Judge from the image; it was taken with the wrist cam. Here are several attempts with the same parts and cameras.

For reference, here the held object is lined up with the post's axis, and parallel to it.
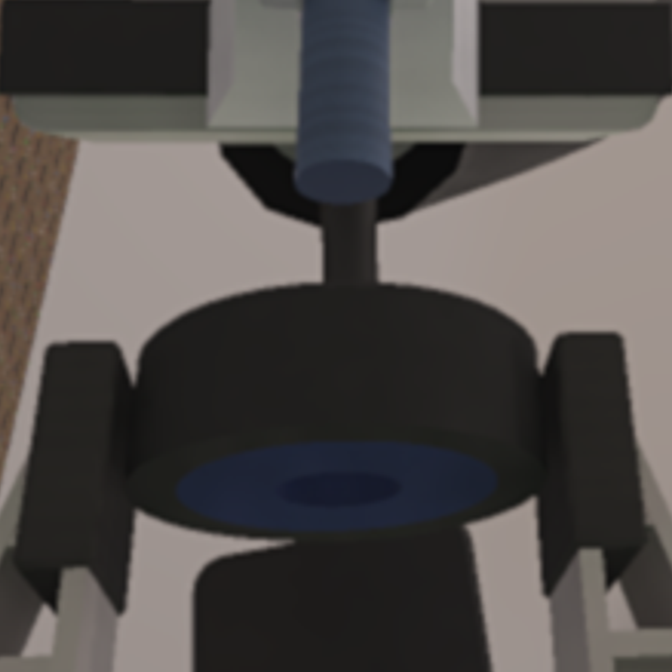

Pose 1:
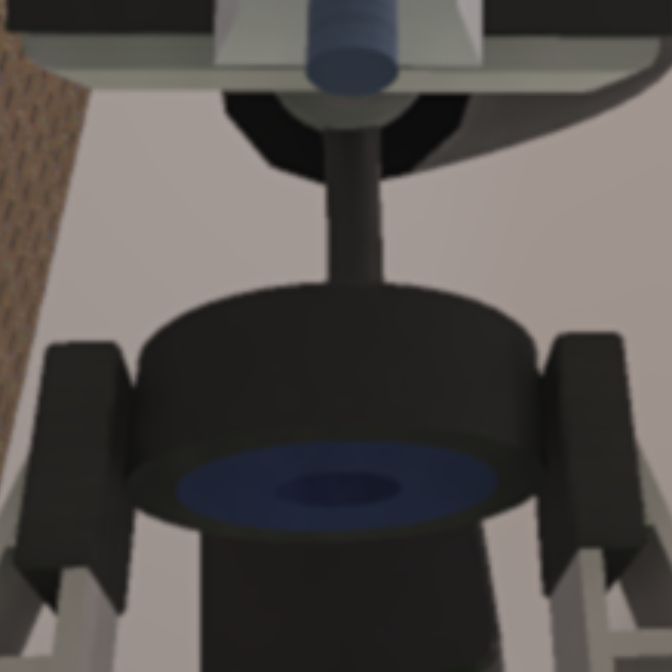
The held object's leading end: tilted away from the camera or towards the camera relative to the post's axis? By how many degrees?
0.0°
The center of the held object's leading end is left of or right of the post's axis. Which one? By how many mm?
Left, 1 mm
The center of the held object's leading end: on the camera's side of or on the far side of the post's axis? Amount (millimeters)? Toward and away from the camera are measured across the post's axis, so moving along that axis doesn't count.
Far side, 4 mm
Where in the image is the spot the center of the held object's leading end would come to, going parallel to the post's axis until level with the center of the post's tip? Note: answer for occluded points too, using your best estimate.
(344, 94)
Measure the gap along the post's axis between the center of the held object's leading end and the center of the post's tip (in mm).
29 mm
